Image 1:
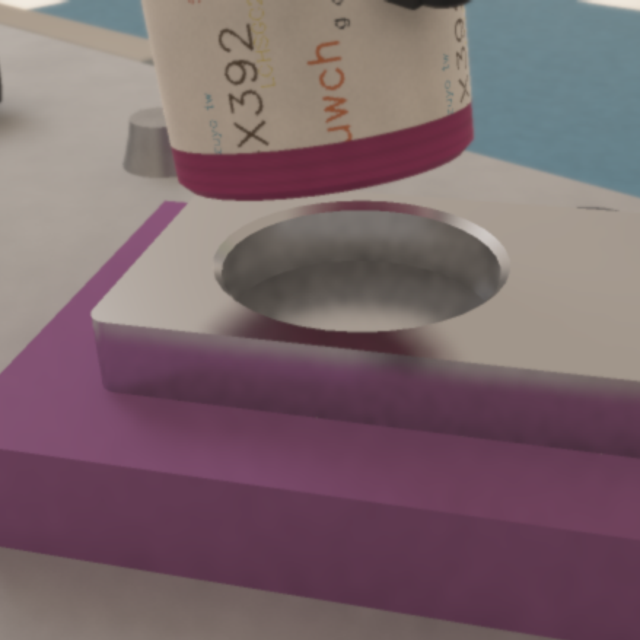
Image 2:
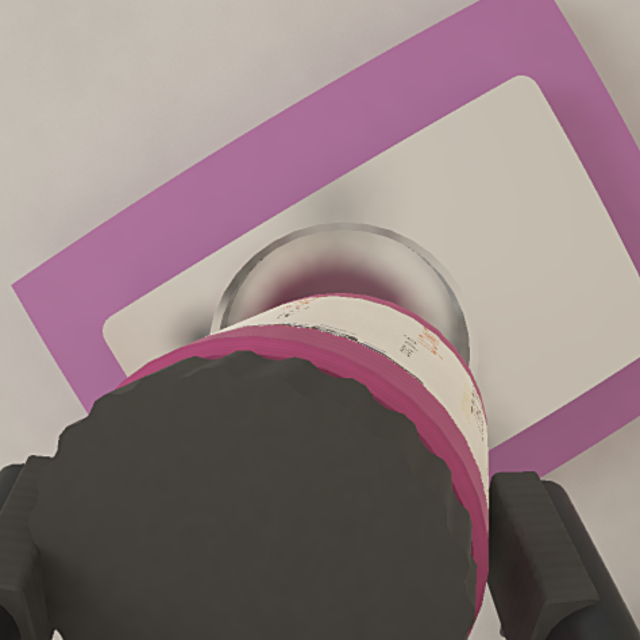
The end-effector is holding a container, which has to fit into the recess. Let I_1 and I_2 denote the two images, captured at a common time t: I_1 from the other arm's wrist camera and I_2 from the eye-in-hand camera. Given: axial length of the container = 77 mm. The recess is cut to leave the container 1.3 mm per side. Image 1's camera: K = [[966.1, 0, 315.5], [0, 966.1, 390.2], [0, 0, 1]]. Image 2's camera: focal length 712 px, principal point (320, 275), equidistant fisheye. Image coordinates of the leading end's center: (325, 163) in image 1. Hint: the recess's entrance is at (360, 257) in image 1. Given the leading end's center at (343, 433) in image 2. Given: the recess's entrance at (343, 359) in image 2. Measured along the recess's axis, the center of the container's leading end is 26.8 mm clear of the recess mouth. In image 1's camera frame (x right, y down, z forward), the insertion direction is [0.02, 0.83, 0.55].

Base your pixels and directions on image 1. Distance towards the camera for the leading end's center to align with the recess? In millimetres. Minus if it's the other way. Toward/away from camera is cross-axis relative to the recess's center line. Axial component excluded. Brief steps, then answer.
Image 1: leading end at (325, 163), recess at (360, 257)
Image 2: leading end at (343, 433), recess at (343, 359)
Let g be the gap along the axis, d the offset away from image 1's camera, and s the offset to the right in image 1
s ≈ -8.0 mm
In image 1 it looks 20.6 mm out along the axis: 0.9 g + 0.43 d + 0.01 s = 20.6
In image 2 it looks 16.9 mm out along the axis: 0.22 g - 0.76 d - 0.62 s = 16.9
Solving: g = 26.8 mm, d = -8.0 mm
Answer: -8.0

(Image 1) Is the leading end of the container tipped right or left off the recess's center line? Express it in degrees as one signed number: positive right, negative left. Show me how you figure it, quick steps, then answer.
Leading end at (325, 163)
30 mm back along its center line: (305, 18)
If it were straight, that would be at (323, 20)
The difference has a component of 19.0 px left
At about 4.88 px/mm, that's 19.0 / 4.88 = 3.9 mm
Its rear end leans asin(3.9 / 30) = 7° that way, so its leading end points right
Answer: +7

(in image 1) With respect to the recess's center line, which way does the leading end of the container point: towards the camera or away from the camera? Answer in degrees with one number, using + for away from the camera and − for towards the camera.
-9
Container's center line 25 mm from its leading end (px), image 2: (319, 470)
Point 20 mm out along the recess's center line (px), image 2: (344, 378)
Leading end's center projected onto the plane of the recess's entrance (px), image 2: (342, 402)
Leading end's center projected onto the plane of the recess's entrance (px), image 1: (327, 273)

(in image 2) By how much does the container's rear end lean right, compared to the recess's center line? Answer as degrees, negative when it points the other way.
-12

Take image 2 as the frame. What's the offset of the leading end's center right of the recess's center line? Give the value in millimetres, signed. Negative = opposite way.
-0.2
